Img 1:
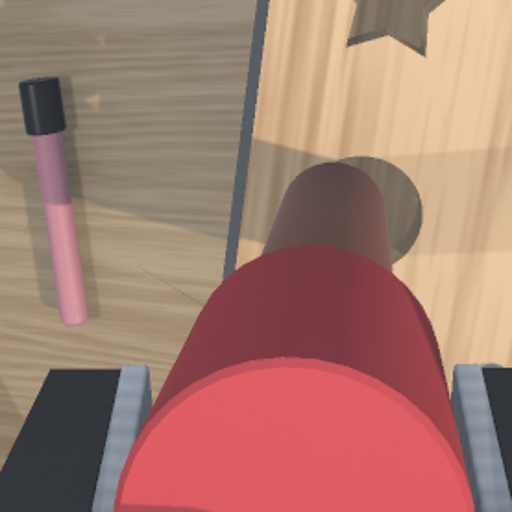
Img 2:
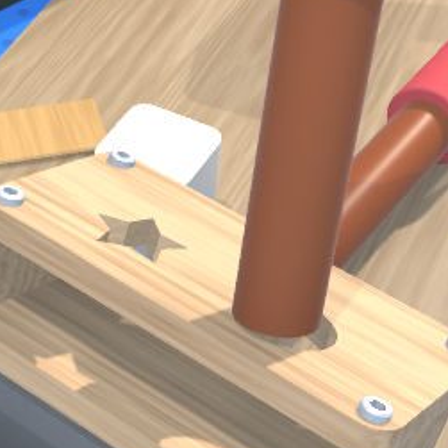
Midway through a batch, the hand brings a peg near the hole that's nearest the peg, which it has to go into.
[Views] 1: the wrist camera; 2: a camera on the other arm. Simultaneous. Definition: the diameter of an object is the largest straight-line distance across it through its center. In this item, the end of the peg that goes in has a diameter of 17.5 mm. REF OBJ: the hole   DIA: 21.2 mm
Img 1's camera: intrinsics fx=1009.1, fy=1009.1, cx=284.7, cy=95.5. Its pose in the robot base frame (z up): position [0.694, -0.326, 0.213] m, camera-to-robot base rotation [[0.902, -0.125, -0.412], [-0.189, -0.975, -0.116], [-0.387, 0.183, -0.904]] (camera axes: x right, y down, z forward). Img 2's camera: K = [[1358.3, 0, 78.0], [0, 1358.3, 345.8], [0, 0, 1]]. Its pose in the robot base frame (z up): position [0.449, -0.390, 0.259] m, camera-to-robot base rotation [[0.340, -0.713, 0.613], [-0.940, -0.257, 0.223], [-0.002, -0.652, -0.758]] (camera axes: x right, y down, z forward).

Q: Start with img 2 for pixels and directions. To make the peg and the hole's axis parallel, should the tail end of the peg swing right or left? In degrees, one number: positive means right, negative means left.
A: 9
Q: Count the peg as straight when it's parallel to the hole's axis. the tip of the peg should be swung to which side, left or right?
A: left
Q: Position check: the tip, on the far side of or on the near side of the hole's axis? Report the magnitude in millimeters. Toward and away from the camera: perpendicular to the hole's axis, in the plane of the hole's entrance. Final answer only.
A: 4.2 mm to the near side
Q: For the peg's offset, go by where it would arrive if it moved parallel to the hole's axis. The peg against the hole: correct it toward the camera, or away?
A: away
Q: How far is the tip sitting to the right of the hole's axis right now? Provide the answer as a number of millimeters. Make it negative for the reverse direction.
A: -2.3
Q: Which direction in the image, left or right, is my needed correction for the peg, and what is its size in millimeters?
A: Right, 2.3 mm
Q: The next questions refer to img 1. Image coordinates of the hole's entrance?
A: (359, 215)
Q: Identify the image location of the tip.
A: (333, 214)
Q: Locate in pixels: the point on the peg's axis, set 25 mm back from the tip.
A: (328, 251)
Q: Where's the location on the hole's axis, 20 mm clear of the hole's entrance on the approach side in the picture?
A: (368, 264)
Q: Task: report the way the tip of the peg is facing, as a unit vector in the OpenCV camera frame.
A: [0.07, -0.10, 0.99]
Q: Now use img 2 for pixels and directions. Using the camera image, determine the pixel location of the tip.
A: (276, 315)
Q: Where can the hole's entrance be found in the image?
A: (286, 320)
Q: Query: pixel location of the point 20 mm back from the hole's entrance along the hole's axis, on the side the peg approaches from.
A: (319, 233)
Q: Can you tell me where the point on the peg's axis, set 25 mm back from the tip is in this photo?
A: (296, 198)
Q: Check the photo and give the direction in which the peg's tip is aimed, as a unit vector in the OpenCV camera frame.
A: [-0.08, 0.86, 0.51]
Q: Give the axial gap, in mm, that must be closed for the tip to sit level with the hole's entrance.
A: 2.5 mm
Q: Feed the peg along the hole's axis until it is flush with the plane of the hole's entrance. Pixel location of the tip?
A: (272, 325)
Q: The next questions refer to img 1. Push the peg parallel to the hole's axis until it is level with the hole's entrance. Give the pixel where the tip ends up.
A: (332, 208)
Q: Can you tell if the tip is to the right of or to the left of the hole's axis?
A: left
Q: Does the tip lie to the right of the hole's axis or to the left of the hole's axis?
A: left
